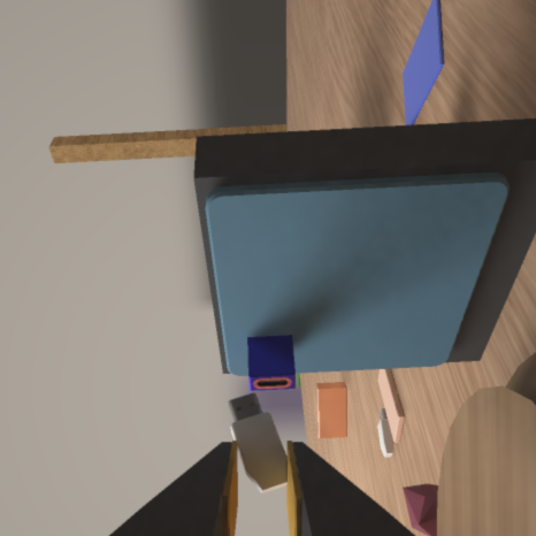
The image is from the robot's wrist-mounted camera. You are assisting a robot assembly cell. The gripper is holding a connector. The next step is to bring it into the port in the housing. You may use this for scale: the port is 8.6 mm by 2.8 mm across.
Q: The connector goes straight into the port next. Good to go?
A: No. Tilt the connector's rear end 17° left and 14° towards the camera, pivoting on its leading end. Twist it 2° counterclockwise, as seen from its rear end. Move the connector 0.85 cm right and 0.12 cm towards the camera. Then guide it straight in.

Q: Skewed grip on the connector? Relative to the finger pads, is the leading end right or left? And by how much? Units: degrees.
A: left, 19°

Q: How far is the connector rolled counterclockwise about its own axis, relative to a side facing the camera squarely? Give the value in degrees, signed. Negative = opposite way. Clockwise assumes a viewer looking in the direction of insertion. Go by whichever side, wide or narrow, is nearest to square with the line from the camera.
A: -8

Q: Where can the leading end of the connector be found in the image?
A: [241, 397]

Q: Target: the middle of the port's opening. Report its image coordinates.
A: [272, 383]

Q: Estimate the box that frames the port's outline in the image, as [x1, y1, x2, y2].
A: [256, 379, 287, 386]

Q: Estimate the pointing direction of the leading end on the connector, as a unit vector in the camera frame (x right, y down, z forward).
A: [-0.33, -0.87, 0.36]

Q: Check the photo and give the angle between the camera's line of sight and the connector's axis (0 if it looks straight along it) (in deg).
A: 69°

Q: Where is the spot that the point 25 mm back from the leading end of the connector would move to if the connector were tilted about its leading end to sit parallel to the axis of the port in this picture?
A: [242, 480]

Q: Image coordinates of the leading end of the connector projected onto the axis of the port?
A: [273, 393]
